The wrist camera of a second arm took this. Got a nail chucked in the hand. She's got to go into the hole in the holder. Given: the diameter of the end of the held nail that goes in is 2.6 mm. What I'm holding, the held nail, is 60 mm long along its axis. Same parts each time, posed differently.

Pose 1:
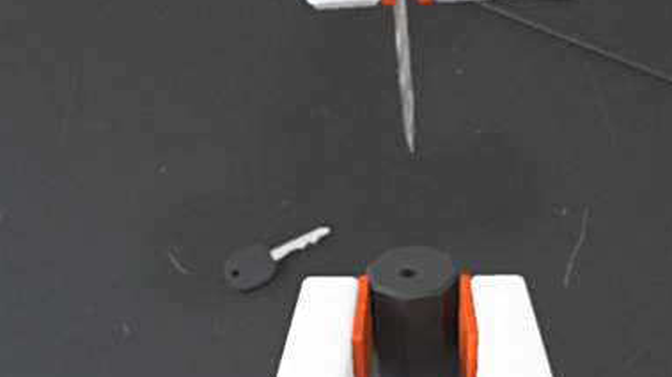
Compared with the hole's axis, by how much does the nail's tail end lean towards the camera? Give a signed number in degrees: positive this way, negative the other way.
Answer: -8.0
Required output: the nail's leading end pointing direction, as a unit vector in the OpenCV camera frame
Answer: [0.05, 0.89, 0.46]

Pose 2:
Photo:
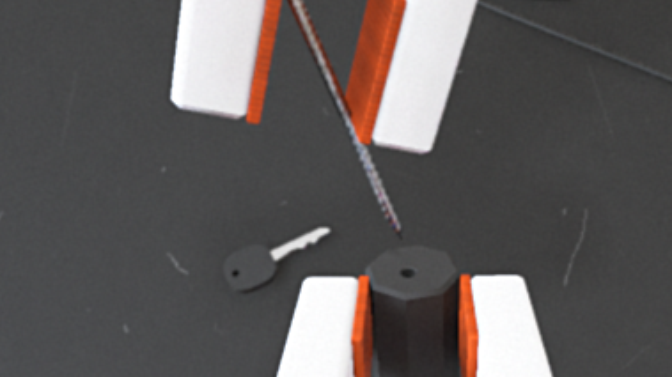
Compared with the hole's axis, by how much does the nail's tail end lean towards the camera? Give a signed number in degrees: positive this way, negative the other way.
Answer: 3.2
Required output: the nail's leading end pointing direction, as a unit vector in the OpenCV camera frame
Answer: [0.29, 0.73, 0.62]

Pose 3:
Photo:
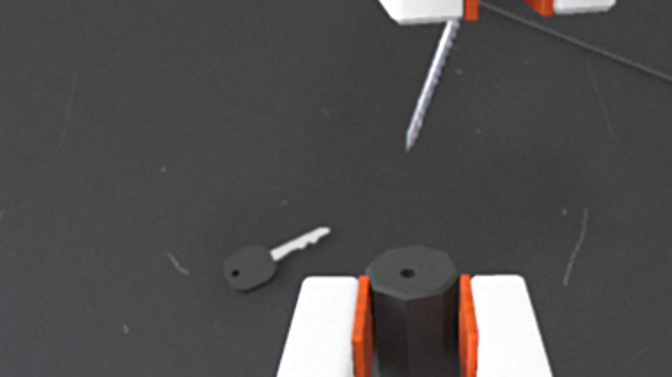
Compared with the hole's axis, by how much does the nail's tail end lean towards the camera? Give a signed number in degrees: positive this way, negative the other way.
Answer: -2.9
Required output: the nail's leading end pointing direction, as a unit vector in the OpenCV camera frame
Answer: [-0.37, 0.80, 0.47]

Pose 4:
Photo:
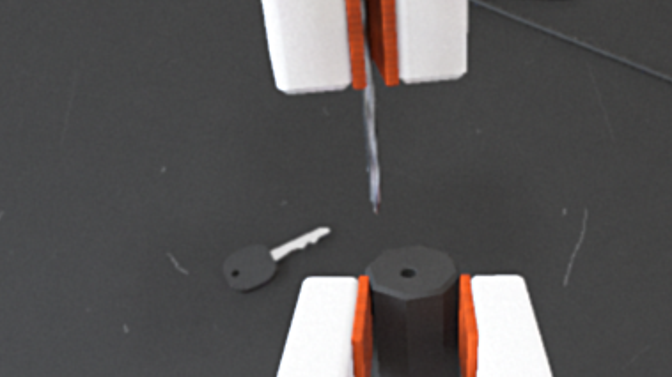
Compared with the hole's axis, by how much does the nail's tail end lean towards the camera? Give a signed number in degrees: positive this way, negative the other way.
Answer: 0.3
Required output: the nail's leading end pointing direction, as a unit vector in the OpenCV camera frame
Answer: [-0.01, 0.81, 0.58]

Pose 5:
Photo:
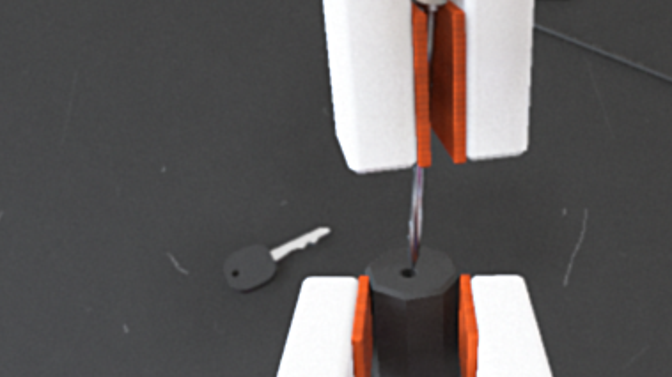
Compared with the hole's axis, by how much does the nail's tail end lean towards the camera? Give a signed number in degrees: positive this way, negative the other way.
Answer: 3.1
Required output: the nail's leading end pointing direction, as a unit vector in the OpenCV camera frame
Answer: [-0.10, 0.78, 0.61]

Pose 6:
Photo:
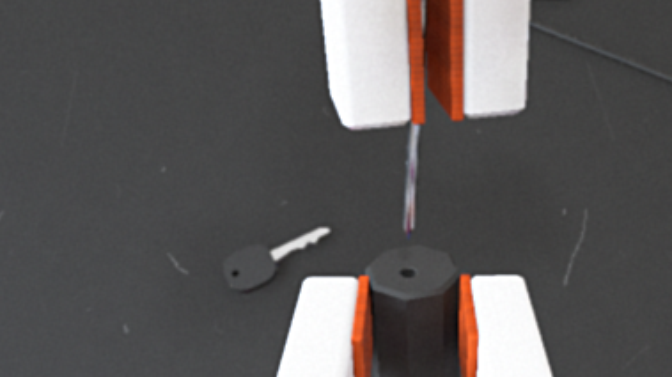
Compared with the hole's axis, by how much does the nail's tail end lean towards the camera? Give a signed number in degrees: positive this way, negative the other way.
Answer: -0.5
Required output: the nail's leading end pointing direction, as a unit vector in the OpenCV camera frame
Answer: [-0.10, 0.82, 0.56]

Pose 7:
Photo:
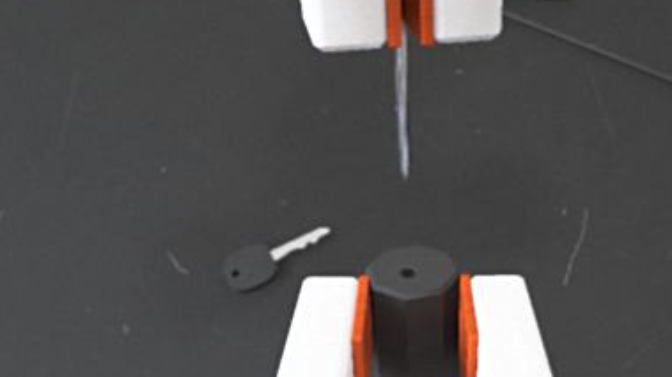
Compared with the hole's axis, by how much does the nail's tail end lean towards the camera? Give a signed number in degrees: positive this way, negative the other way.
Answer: 0.0
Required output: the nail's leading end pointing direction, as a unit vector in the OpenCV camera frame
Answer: [-0.01, 0.82, 0.58]

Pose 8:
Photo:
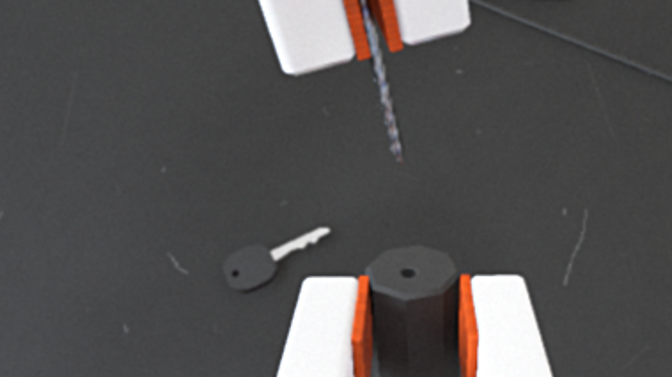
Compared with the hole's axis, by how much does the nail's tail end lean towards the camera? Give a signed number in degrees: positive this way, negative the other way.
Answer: 10.5
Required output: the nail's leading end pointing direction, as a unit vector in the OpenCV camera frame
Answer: [0.13, 0.68, 0.72]
